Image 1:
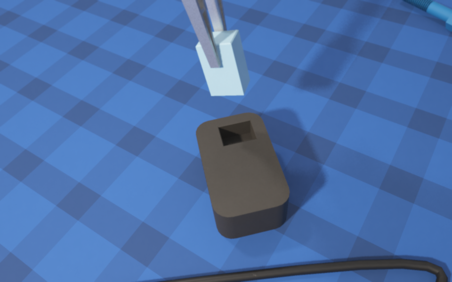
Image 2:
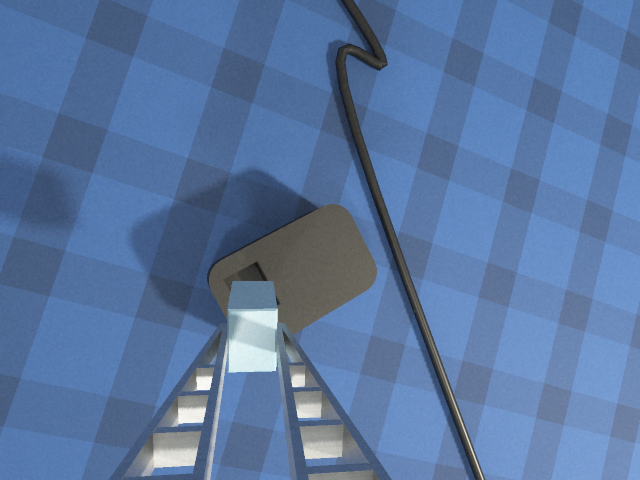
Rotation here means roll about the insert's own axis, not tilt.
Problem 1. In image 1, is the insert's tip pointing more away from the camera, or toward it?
away
